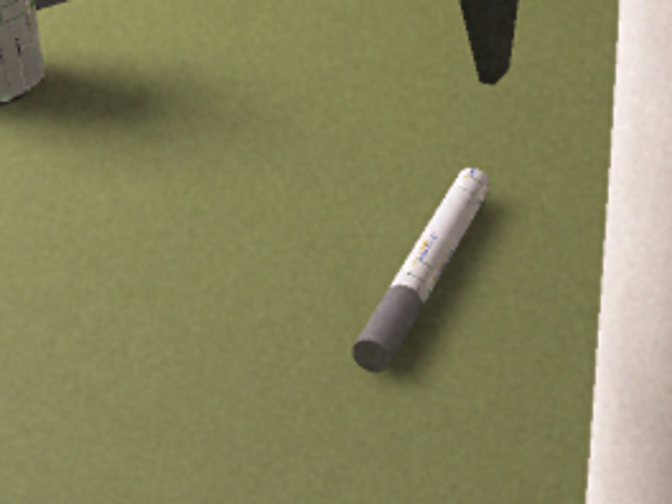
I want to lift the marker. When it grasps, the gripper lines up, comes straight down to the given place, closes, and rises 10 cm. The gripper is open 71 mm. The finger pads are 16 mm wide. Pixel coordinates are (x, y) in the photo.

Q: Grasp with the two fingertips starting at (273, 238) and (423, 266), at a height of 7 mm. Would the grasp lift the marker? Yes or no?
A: No
